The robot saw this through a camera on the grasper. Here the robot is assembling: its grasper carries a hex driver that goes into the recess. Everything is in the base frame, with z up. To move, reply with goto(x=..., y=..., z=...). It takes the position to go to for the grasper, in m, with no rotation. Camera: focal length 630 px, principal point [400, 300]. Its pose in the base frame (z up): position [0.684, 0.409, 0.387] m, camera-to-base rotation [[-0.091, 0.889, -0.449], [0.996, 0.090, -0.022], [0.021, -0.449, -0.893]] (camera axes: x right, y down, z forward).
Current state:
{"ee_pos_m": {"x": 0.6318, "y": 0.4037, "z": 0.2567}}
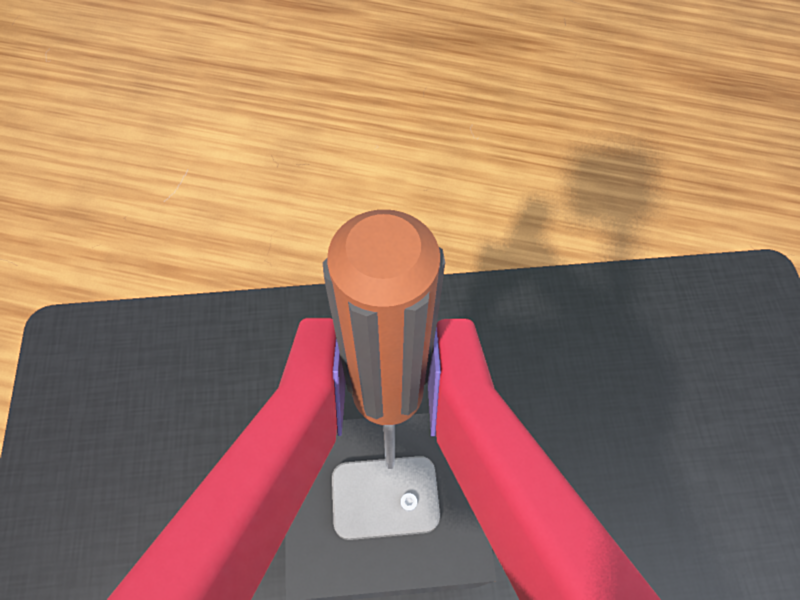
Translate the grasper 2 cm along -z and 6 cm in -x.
goto(x=0.5718, y=0.4037, z=0.2367)
